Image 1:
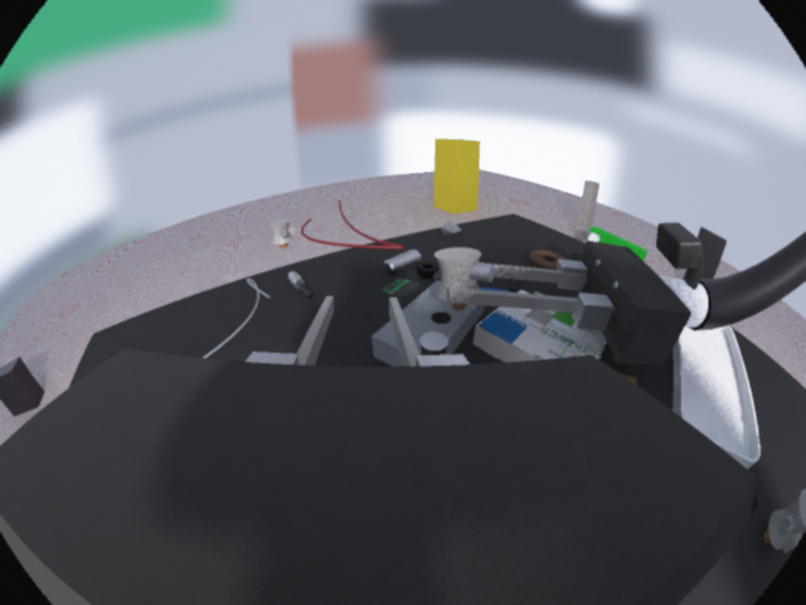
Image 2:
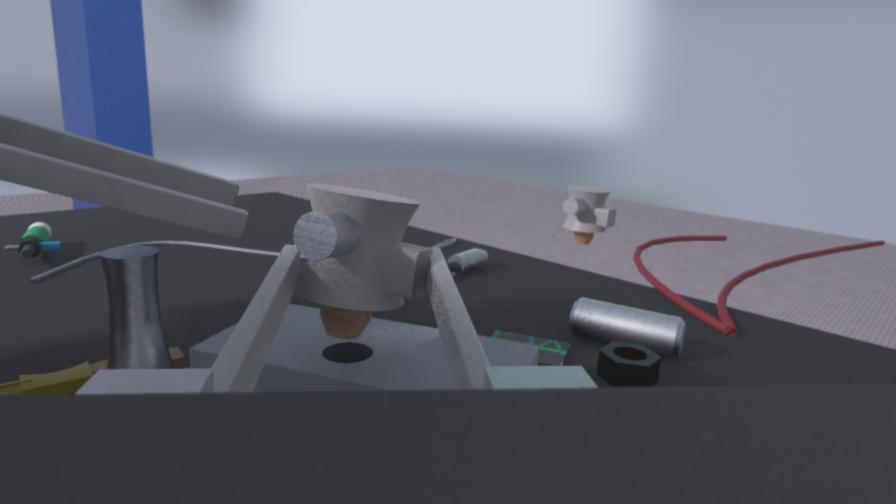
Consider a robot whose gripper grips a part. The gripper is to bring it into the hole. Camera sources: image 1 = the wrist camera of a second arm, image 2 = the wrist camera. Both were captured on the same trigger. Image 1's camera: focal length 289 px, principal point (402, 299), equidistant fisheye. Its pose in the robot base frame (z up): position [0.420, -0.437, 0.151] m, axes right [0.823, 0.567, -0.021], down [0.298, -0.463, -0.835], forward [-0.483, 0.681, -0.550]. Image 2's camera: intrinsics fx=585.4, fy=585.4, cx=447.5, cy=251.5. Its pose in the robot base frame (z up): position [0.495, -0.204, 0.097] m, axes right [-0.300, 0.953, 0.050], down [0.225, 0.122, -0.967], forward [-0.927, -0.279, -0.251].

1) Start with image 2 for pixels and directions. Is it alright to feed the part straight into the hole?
No. Tilt the part's top 8° left and 5° towards the camera, pivoting on its leading end. Move the part 1.5 mm right and 12.2 mm away from the camera. Then guide it straight in.
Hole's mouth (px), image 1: (441, 317)
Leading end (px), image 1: (458, 307)
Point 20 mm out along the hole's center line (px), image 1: (442, 295)
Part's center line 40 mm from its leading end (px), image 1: (457, 254)
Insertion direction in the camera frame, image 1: [0.02, 0.83, 0.55]
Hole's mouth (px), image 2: (347, 352)
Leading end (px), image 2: (342, 333)
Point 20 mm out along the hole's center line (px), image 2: (348, 290)
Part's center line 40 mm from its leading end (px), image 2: (364, 194)
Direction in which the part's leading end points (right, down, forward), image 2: [-0.17, 0.98, 0.14]
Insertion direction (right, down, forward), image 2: [-0.05, 0.97, 0.25]
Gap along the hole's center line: 11.3 mm
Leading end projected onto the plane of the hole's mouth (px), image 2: (342, 370)
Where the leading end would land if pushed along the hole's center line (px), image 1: (457, 319)
